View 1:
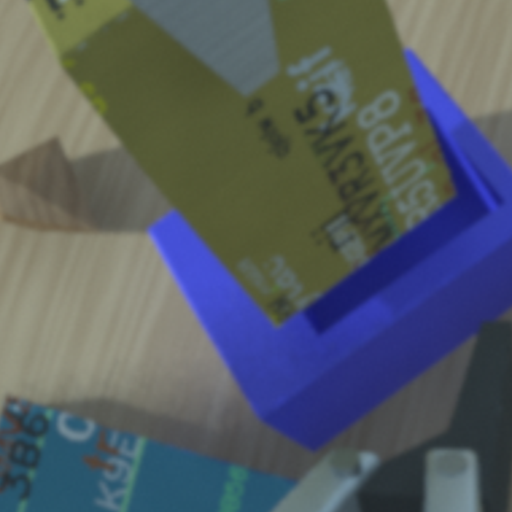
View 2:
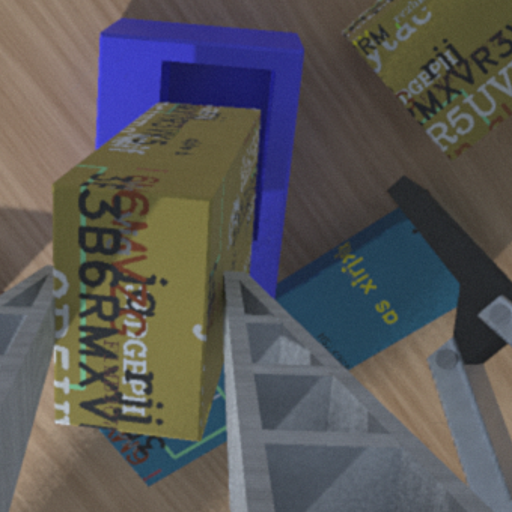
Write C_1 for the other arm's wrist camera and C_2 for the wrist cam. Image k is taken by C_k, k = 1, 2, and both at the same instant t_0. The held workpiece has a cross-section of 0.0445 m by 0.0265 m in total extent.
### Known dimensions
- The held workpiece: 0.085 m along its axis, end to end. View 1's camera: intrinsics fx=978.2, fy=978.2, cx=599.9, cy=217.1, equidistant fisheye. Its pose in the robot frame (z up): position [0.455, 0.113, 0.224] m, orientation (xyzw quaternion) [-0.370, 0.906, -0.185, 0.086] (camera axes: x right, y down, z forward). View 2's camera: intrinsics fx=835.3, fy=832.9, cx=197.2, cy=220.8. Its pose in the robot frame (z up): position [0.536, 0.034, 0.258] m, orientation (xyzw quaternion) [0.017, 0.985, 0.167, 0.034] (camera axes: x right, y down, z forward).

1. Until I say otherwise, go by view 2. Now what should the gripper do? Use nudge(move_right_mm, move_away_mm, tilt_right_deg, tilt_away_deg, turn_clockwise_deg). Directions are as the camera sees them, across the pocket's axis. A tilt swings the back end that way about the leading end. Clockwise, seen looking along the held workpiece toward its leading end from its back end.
nudge(-0.2, -7.4, 6, 1, 2)
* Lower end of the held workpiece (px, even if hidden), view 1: (333, 218)
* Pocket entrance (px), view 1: (374, 216)
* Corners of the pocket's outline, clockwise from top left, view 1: (249, 230), (427, 106), (505, 202), (318, 336)
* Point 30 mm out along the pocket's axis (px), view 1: (337, 151)
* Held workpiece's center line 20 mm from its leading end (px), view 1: (302, 166)
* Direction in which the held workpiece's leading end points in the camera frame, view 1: [0.06, 0.49, 0.87]
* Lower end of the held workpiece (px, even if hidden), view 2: (205, 189)
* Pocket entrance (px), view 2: (211, 153)
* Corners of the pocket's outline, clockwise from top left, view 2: (161, 60), (276, 70), (257, 241), (151, 231)
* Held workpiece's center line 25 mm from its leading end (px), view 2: (189, 216)
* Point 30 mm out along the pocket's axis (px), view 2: (205, 185)
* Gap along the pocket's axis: 8.9 mm
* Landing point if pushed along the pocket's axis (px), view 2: (207, 179)
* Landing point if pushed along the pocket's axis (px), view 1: (344, 235)
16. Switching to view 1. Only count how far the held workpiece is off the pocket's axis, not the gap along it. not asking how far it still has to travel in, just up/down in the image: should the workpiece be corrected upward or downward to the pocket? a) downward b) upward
b
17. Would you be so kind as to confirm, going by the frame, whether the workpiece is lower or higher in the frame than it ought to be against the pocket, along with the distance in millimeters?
Lower, 4.2 mm
